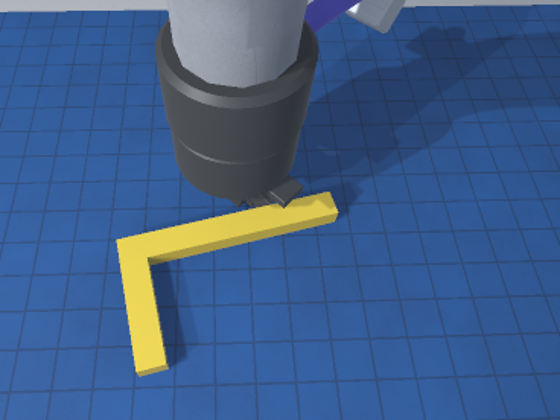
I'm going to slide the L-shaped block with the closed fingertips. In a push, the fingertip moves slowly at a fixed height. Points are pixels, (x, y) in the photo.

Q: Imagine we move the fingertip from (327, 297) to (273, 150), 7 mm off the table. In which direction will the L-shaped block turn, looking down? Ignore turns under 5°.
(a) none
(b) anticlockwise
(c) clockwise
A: b
